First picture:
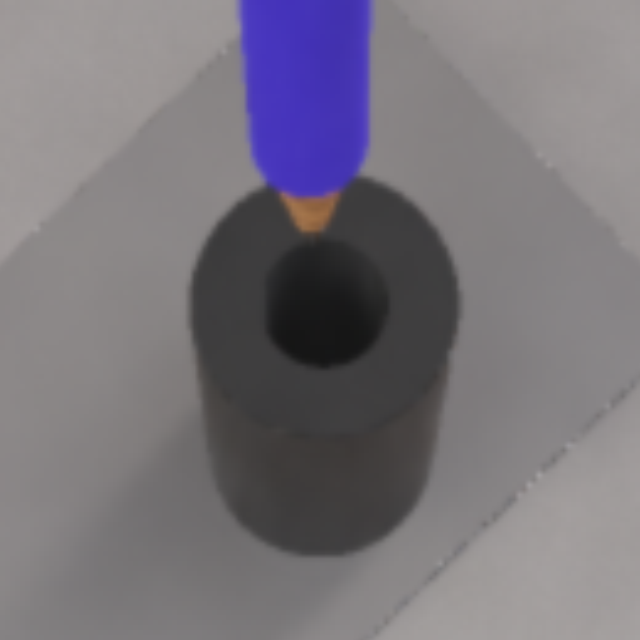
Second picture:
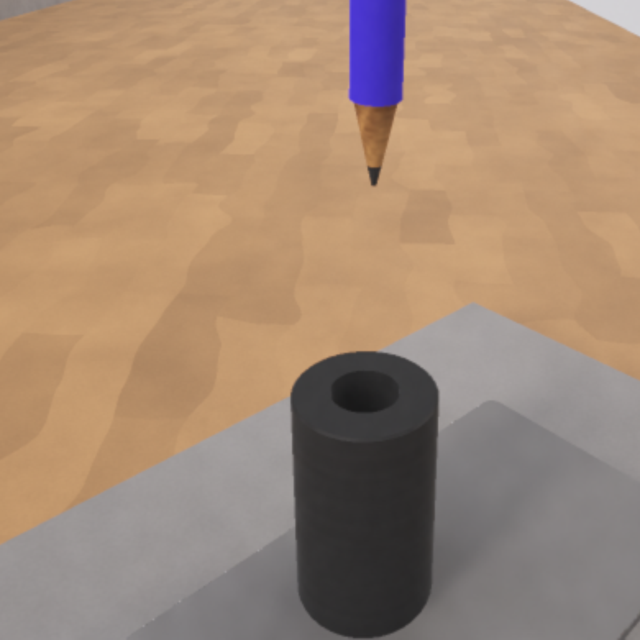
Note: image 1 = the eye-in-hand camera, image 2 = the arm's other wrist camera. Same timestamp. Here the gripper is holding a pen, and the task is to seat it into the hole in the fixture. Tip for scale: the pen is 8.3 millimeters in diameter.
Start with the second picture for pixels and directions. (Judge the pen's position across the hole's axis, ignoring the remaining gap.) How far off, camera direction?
7.8 mm too far from the camera.
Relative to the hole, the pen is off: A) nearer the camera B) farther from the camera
B
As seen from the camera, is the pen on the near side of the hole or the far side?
far
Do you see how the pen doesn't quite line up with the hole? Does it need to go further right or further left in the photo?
It needs to go further left.
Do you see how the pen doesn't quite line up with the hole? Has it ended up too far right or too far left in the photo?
It's ended up too far right.
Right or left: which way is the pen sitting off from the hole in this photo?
right
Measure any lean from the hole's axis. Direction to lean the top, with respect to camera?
Away from the camera.
